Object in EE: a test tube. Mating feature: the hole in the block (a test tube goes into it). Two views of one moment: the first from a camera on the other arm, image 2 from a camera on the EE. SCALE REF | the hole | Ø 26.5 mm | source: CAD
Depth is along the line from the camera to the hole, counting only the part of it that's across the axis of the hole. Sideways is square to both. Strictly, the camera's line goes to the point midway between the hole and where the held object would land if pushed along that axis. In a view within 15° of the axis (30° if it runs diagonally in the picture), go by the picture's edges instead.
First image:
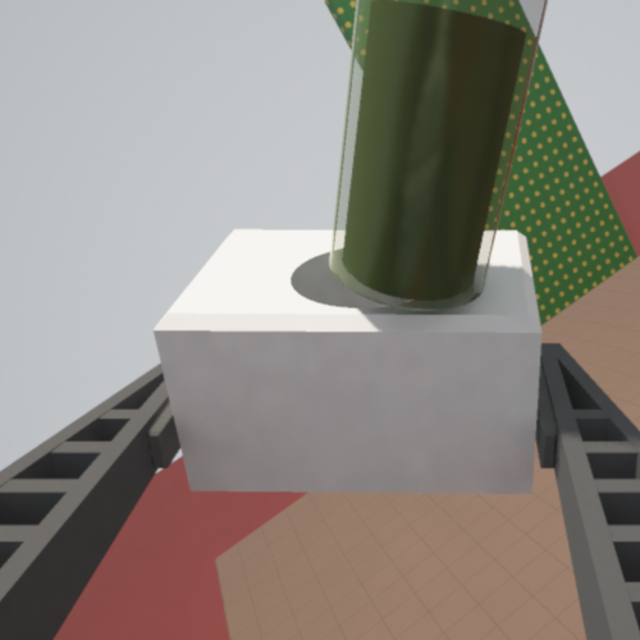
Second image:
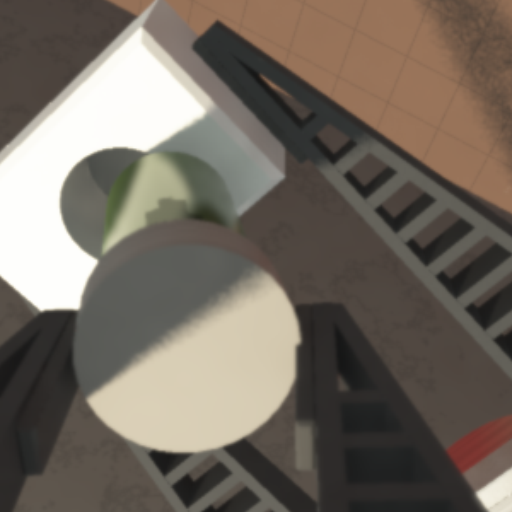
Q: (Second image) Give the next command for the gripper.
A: Swing the test tube's rear end 5° left and 9° to the far side, pivoting on its leading end. Shift the test tube 9 mm left and 3 mm to the far side. Then slide it straight in.
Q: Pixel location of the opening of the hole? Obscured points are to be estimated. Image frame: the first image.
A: (368, 274)
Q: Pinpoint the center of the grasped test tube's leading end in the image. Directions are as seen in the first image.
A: (407, 276)
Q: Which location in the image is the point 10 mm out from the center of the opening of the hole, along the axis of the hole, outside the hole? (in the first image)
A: (365, 218)
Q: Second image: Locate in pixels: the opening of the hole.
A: (124, 209)
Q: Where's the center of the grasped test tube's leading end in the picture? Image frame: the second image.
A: (170, 212)
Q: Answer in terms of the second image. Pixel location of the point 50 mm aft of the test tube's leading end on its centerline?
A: (181, 298)
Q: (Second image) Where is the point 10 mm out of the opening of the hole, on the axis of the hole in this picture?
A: (117, 229)
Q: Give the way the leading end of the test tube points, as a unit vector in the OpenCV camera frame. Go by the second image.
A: [-0.16, -0.35, 0.92]
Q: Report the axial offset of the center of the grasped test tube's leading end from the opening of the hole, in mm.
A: 2 mm
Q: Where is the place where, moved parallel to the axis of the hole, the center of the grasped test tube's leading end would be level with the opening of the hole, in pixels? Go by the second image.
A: (171, 208)
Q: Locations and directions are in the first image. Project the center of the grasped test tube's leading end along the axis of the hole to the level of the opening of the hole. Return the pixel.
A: (407, 289)
